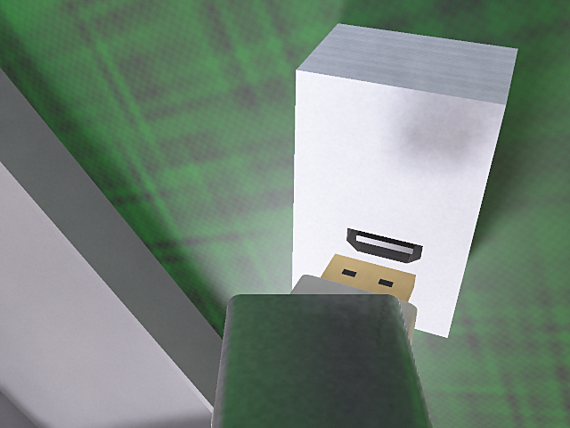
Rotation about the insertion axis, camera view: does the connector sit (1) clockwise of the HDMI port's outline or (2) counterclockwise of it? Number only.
2
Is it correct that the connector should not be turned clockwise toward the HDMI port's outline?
No
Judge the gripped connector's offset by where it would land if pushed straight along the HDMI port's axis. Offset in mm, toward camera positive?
6.2 mm
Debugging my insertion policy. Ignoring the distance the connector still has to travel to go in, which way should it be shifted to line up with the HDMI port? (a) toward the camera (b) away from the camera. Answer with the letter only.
b
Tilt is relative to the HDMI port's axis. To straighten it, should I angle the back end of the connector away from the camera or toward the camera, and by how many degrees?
Away from the camera, 2.8 degrees
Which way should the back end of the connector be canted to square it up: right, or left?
It should be canted right.
